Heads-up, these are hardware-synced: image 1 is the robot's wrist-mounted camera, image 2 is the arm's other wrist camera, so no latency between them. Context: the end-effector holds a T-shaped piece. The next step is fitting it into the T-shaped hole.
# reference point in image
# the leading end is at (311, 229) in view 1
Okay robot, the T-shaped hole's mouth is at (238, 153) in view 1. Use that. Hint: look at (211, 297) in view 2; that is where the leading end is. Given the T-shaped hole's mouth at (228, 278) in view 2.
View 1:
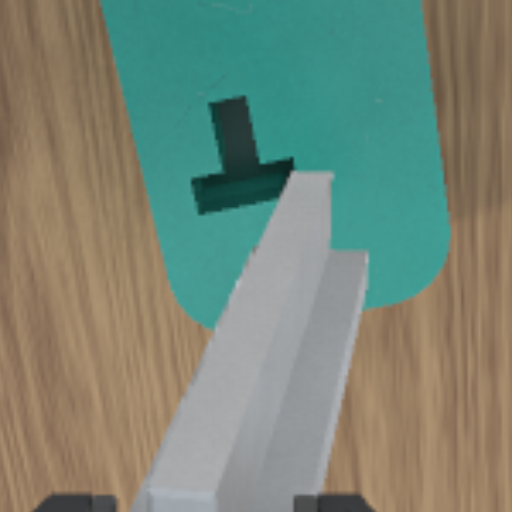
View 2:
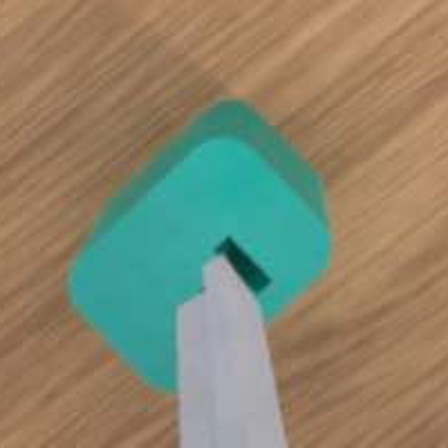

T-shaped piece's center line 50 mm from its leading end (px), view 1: (256, 380)
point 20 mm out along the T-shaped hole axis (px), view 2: (223, 320)
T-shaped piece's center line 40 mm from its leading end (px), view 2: (225, 434)
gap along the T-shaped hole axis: 30 mm
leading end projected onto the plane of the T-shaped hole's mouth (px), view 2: (221, 237)
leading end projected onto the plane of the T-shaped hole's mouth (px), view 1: (304, 182)
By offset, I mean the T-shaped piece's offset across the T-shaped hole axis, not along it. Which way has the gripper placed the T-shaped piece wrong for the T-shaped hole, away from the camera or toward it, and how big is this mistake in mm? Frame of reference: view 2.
Toward the camera, 11 mm.
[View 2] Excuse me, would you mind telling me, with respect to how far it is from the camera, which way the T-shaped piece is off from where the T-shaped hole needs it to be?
Too near the camera
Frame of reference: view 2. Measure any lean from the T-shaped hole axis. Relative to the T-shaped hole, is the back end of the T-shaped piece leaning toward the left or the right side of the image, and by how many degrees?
Toward the right side, 9 degrees
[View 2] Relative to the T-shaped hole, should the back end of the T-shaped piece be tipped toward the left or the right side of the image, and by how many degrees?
Toward the left side, 9 degrees
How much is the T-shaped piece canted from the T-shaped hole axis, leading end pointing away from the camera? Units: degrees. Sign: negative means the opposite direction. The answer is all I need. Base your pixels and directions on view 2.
-4
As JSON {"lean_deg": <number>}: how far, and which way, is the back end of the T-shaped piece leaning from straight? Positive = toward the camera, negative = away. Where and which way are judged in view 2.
{"lean_deg": -4}
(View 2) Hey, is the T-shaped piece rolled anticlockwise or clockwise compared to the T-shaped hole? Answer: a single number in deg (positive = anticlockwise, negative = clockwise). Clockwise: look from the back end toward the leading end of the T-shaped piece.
-12
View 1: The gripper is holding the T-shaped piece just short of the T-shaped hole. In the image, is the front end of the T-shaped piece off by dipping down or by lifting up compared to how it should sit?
up
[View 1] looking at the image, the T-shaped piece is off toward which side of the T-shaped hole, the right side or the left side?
the right side
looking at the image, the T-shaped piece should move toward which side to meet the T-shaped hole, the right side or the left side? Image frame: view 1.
the left side
